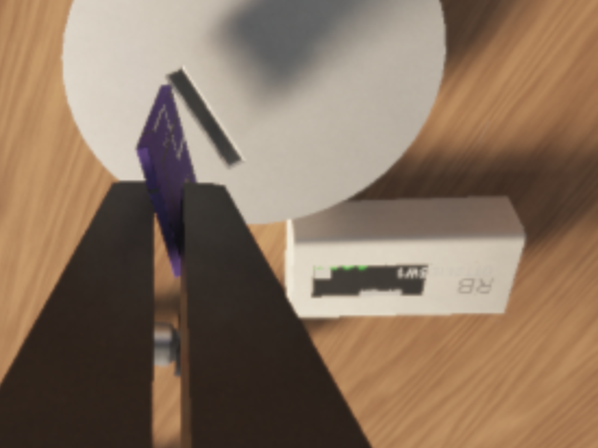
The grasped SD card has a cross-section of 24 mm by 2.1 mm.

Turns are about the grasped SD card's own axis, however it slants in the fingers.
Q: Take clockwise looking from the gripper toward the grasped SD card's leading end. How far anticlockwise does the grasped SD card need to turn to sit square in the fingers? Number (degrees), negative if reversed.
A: -18

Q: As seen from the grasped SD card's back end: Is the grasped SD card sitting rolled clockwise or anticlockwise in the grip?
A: anticlockwise

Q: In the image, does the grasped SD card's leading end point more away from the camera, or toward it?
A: away
